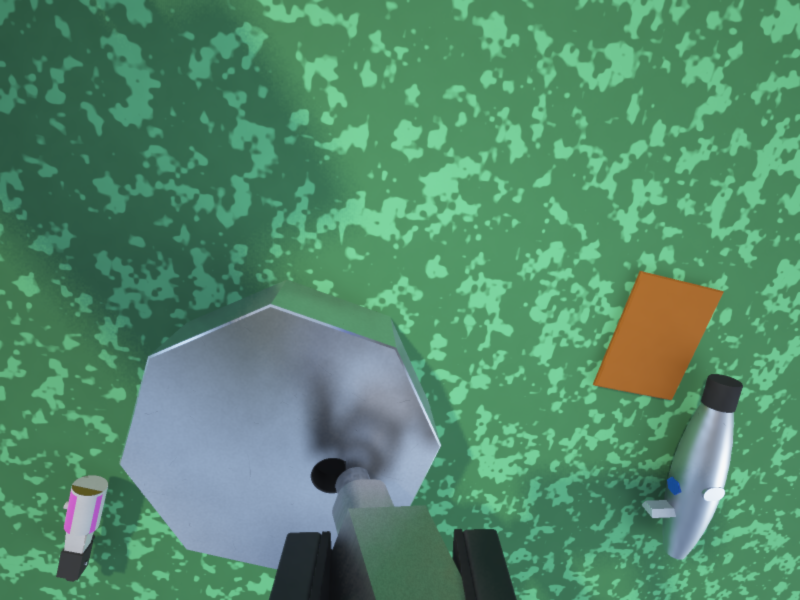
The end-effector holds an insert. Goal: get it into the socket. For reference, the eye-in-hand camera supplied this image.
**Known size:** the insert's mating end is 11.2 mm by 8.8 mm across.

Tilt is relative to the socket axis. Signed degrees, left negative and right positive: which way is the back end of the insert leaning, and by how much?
+16°
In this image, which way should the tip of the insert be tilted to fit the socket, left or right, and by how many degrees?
Right, 16 degrees
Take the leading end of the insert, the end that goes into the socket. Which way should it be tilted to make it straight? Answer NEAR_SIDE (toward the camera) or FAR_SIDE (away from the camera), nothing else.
FAR_SIDE
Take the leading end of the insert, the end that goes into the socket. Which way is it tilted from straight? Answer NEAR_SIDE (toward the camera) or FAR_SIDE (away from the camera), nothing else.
NEAR_SIDE
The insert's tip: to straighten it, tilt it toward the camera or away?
Away, by 5°.
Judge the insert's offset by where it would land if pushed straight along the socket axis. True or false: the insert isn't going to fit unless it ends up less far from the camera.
True
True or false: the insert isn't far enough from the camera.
False
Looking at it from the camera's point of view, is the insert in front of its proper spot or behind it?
behind
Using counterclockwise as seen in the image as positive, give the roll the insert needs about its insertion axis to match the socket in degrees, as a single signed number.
19
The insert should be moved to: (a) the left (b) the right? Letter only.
a
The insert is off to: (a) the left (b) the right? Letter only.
b
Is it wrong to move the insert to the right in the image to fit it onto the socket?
Yes
